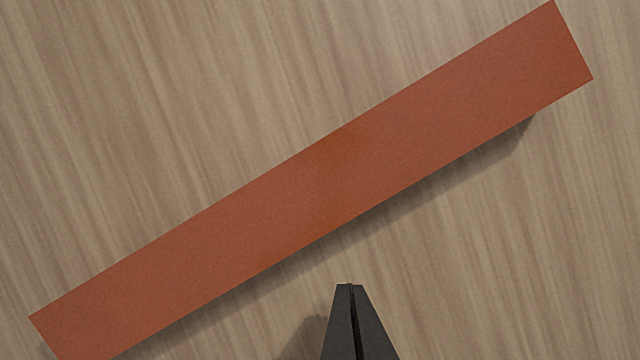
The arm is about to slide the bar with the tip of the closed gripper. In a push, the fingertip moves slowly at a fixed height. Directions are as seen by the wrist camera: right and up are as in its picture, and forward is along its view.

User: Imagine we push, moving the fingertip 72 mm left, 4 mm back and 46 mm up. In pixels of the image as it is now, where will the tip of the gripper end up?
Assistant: [175, 185]

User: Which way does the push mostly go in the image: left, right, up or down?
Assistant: left

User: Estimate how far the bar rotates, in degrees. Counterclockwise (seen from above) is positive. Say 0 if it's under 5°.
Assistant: -23
